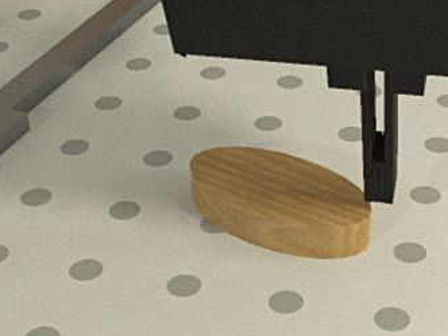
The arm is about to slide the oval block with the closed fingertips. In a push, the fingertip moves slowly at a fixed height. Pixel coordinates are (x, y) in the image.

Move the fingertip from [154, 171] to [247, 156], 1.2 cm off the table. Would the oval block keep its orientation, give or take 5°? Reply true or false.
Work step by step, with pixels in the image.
In the image, it goes mostly right.
The center of mass is at [278, 200]. Projected to the push's height, it's at [277, 192].
The push's line passes above the center of mass.
Pushing right, above the center of mass, turns it clockwise.
Answer: false
